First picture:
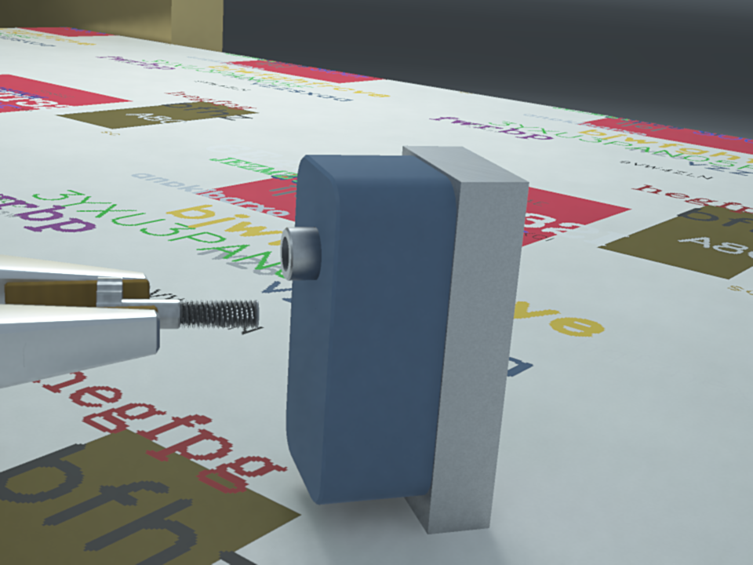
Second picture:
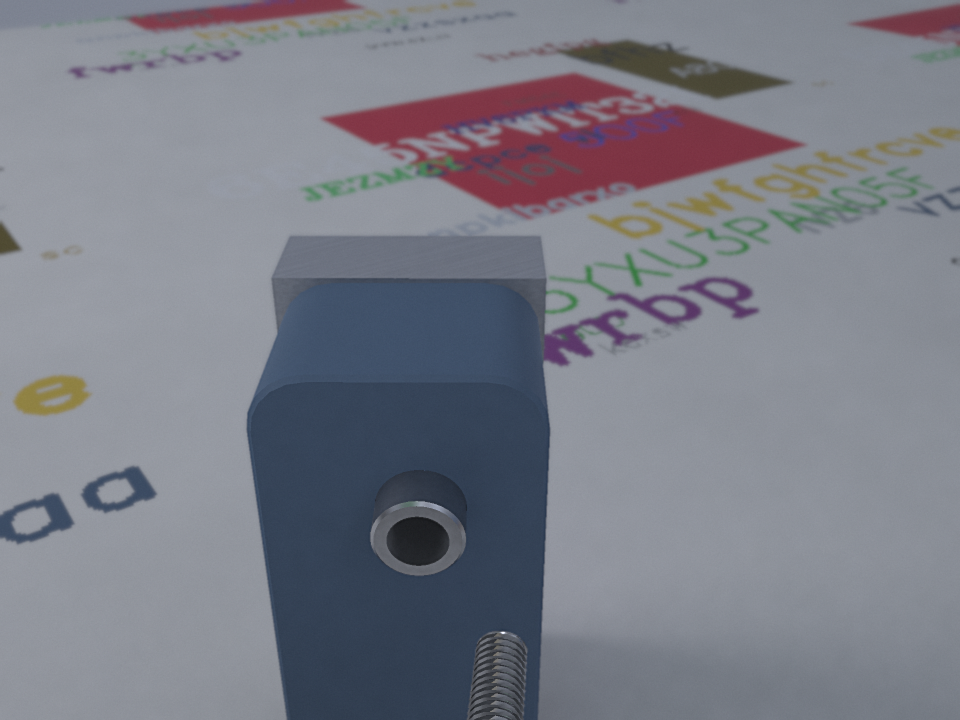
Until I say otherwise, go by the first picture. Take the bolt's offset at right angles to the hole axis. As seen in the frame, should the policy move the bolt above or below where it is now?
Above

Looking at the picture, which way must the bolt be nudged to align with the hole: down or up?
Up

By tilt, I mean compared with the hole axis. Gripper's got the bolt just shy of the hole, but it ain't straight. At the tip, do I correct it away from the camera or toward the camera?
Away

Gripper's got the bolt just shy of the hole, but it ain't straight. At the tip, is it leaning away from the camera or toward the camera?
Toward

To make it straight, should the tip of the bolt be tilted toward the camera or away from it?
The tip should be tilted 5° away from the camera.

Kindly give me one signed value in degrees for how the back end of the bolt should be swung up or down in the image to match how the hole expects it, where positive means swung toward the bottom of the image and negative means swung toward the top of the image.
+2°

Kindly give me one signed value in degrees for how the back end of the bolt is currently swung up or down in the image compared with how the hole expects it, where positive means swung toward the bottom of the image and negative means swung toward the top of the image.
-2°

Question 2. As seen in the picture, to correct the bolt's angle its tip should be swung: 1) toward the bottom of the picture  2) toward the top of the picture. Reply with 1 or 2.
2

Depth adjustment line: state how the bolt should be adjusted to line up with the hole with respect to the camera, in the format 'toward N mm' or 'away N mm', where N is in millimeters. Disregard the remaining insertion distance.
away 6.1 mm
